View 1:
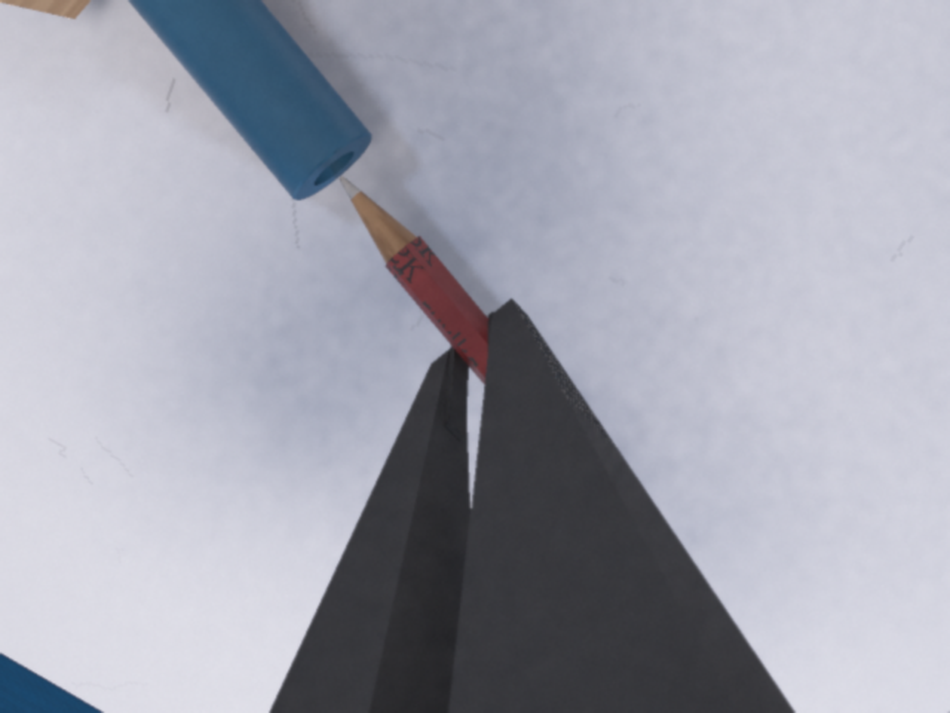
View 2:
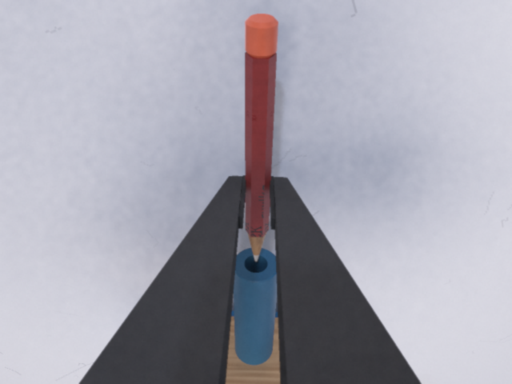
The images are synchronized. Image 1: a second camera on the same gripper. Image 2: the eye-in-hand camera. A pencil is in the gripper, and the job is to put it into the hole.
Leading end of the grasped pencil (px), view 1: [340, 177]
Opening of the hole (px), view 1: [334, 168]
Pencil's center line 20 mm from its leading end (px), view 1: [415, 266]
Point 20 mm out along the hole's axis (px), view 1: [408, 258]
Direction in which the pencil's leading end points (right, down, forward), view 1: [-0.64, -0.77, -0.06]
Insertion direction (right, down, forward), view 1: [-0.64, -0.77, -0.06]
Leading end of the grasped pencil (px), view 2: [256, 260]
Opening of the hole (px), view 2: [255, 263]
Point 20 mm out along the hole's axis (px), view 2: [256, 226]
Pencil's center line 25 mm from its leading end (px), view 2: [257, 212]
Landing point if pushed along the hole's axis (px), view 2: [256, 263]
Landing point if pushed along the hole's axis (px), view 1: [333, 168]
